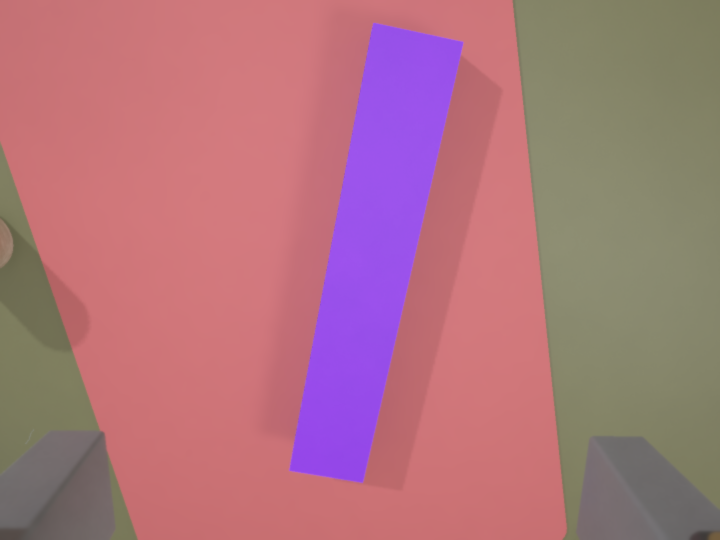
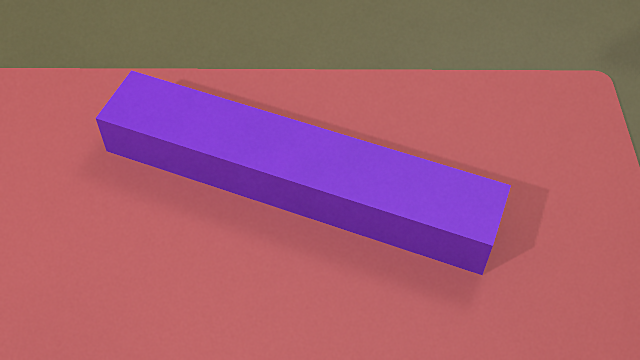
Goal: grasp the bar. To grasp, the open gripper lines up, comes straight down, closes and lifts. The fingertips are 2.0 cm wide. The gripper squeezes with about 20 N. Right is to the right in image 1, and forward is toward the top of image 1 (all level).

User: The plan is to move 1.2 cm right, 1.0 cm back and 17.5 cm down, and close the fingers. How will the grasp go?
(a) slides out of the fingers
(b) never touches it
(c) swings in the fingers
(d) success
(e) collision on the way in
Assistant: d
